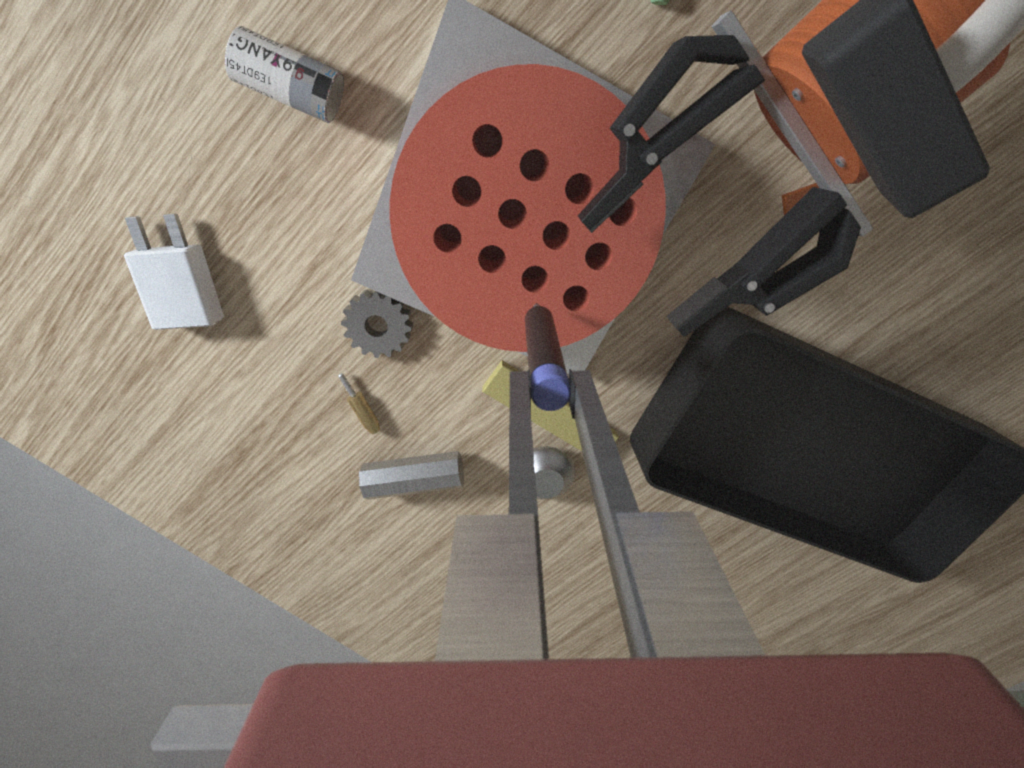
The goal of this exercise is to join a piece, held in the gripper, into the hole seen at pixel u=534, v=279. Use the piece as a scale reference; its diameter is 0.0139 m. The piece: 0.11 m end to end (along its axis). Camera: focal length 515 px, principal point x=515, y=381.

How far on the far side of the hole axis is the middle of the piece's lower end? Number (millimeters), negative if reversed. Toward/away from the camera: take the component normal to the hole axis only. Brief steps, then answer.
Leading end at x=536, y=304, hole at x=534, y=279
Gap along the axis ≈ 10.0 mm
Pushed straight in, it lands at x=535, y=299
Its miss has a component of 19.3 px further from the camera
Scale that way ≈ 1.79 px/mm
Offset = 19.3 / 1.79 = 10.8 mm
Answer: 10.8
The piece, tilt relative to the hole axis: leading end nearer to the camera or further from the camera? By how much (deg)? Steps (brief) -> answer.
If it were straight, the piece would be seen about 17° from end-on
It's seen about 16° from end-on
Its tail end leans 17 - 16 = 1° nearer to the camera, so its leading end points further from the camera
Answer: 1° further
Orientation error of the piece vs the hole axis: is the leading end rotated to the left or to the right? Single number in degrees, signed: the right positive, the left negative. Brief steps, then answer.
Leading end at x=536, y=304
50 mm back along its center line: x=541, y=335
If it were straight, that would be at x=543, y=336
The difference has a component of 1.9 px to the left
At about 2.25 px/mm, that's 1.9 / 2.25 = 0.8 mm
Its tail end leans asin(0.8 / 50) = 1° that way, so its leading end points to the right
Answer: 1
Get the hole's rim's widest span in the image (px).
27
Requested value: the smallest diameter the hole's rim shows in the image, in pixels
27
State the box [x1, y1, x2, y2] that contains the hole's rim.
[521, 265, 548, 292]
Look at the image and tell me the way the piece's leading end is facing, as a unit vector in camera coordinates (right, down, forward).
[-0.01, -0.41, 0.91]
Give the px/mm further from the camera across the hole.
1.8
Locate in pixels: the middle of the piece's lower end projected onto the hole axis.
x=536, y=283
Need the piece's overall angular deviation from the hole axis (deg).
2
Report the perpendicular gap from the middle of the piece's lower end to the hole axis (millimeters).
11.0
